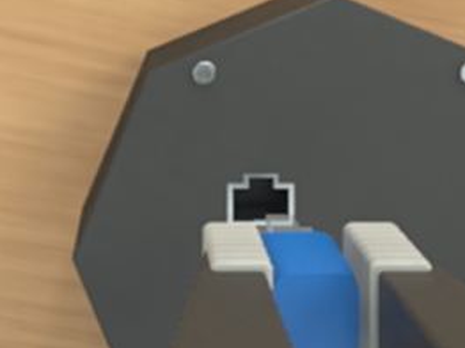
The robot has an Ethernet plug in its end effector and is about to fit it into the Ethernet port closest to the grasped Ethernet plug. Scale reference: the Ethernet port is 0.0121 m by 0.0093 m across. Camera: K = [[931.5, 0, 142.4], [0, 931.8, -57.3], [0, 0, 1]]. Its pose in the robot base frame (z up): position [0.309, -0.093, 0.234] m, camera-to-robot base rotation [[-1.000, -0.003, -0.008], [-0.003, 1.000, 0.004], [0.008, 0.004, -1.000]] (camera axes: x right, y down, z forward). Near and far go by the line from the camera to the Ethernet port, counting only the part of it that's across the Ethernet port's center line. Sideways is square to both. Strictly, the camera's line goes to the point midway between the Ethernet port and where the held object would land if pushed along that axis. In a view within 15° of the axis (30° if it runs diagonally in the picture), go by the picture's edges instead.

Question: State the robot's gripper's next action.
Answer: It's lined up and straight, so slide it straight in.

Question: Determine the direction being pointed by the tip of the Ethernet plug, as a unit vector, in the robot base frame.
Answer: [0.01, 0.00, -1.00]

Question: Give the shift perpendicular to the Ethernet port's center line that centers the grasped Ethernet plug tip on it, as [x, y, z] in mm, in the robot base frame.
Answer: [-0.1, 0.1, 0.0]

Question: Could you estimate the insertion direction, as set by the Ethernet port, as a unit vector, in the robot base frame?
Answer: [0.00, 0.00, -1.00]
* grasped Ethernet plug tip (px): (279, 244)
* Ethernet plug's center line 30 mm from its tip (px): (311, 310)
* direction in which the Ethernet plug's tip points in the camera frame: [-0.02, -0.01, 1.00]
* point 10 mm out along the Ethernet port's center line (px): (267, 218)
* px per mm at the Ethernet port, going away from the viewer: 4.7
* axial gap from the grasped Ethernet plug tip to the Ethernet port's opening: 25.9 mm
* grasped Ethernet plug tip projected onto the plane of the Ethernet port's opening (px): (260, 204)
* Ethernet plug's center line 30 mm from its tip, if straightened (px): (309, 309)
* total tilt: 1 degree
